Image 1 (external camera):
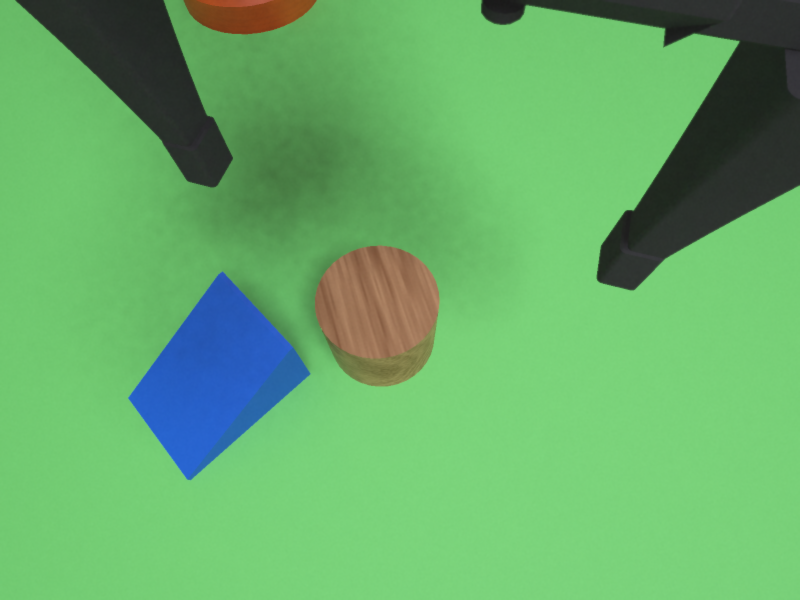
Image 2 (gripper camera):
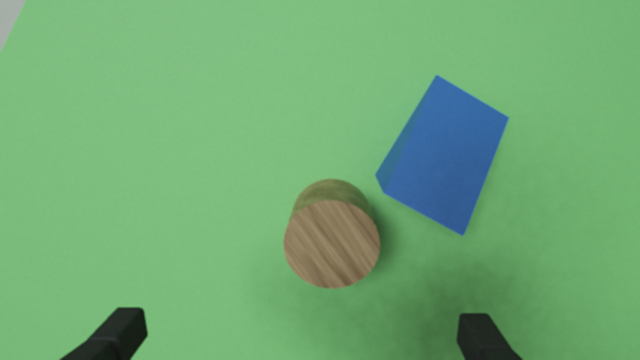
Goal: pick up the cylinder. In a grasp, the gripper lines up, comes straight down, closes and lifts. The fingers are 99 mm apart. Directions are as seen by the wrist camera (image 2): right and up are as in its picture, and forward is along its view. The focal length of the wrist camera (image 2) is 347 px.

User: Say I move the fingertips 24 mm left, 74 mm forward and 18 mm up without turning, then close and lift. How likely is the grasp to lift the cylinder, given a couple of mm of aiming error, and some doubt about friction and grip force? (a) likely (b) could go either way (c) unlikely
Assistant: c

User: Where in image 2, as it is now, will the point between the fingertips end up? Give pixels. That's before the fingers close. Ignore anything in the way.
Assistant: (262, 232)

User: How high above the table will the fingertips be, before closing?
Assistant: 17 mm

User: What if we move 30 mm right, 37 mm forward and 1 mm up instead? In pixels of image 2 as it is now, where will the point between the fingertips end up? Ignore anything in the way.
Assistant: (375, 285)

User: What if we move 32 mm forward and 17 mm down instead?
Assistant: (304, 332)

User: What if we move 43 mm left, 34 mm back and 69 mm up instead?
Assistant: (93, 77)

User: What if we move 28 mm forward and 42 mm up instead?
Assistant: (303, 190)
